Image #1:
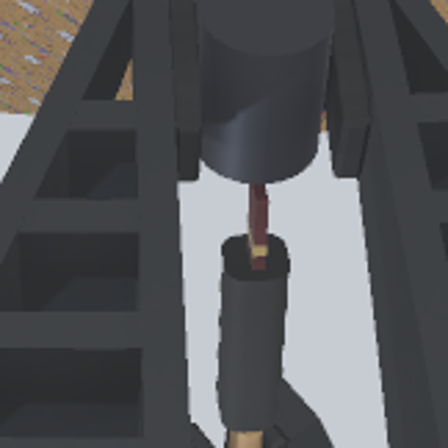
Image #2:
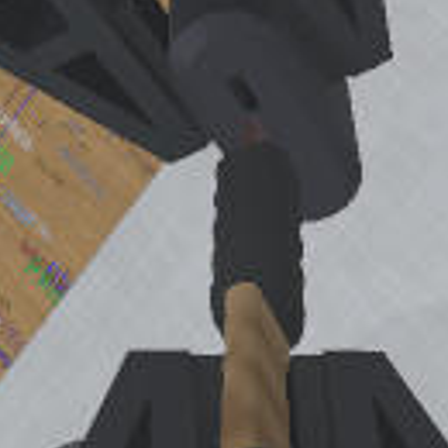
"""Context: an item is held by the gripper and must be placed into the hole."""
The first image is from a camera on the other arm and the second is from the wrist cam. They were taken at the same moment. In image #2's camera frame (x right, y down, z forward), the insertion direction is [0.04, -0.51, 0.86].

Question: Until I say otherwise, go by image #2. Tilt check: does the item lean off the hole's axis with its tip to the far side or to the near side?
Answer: far side
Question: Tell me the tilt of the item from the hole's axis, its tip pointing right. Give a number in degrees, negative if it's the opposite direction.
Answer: 2
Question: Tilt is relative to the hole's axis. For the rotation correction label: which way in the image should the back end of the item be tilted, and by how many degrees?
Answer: Right, 2°
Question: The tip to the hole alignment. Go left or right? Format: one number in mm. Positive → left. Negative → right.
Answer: 1.0
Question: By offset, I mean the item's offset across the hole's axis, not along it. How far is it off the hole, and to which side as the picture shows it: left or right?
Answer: 1.0 mm to the right
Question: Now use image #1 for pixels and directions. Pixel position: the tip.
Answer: (259, 187)
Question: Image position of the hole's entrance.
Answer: (252, 132)
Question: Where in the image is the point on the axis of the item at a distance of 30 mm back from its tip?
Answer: (246, 411)
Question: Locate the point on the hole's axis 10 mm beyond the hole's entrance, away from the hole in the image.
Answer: (245, 209)
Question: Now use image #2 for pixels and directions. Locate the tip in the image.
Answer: (258, 133)
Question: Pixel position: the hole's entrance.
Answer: (243, 94)
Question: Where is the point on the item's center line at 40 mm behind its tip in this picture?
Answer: (256, 406)
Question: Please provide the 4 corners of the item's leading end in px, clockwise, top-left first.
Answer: (243, 118), (255, 113), (273, 148), (261, 153)
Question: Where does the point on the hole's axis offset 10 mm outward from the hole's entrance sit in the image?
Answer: (248, 159)
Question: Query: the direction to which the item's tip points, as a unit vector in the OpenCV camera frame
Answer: [0.09, -0.39, 0.91]
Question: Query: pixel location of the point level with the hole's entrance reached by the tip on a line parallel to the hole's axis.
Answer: (254, 88)
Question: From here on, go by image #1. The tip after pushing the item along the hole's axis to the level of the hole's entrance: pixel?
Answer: (264, 132)
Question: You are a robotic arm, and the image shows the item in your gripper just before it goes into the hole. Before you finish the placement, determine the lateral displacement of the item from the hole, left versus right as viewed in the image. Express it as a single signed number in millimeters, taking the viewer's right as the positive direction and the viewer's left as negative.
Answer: +1.1 mm
